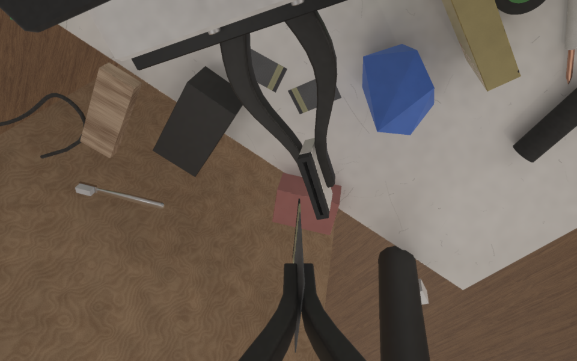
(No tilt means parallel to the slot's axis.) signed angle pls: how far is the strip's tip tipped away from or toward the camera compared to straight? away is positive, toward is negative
+4°

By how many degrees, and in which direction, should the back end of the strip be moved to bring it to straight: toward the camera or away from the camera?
4°, away from the camera

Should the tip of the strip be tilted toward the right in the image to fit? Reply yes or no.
yes

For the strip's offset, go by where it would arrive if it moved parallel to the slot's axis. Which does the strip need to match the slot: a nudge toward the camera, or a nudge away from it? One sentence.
It needs a nudge toward the camera.

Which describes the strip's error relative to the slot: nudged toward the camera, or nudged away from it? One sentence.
It's nudged away from the camera.

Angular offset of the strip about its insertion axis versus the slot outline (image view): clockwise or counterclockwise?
clockwise

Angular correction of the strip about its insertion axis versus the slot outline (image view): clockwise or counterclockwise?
counterclockwise

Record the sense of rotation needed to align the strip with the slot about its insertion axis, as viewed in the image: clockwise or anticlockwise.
anticlockwise

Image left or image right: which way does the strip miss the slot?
Image left

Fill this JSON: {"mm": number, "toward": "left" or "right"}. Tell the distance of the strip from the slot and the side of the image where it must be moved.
{"mm": 3, "toward": "right"}

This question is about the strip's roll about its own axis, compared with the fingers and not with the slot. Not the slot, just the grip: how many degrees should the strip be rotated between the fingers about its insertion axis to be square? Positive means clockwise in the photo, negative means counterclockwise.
-5°
